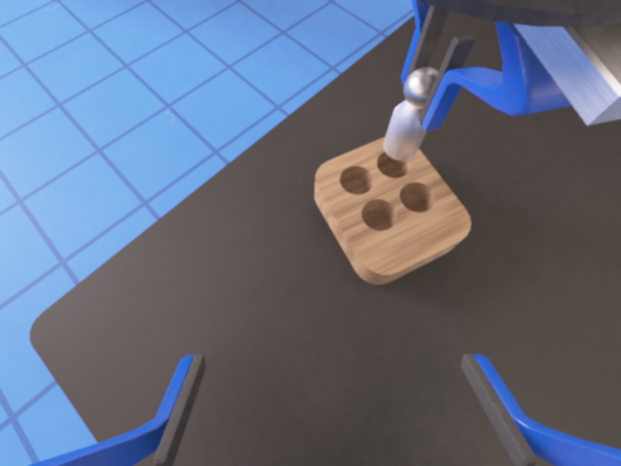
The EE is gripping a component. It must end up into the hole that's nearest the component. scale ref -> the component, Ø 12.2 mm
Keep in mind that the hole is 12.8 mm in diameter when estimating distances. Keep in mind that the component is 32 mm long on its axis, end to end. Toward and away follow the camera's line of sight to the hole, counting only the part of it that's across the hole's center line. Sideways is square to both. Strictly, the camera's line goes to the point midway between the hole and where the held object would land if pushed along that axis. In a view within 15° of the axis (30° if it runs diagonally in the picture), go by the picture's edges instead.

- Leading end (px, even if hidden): (399, 147)
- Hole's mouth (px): (393, 163)
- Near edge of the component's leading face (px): (395, 159)
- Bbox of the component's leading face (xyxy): [384, 134, 415, 160]
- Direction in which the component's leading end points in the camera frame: [0.01, 0.41, 0.91]
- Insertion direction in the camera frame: [0.01, 0.41, 0.91]
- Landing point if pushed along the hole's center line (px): (393, 163)
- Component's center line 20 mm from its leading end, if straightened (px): (416, 106)
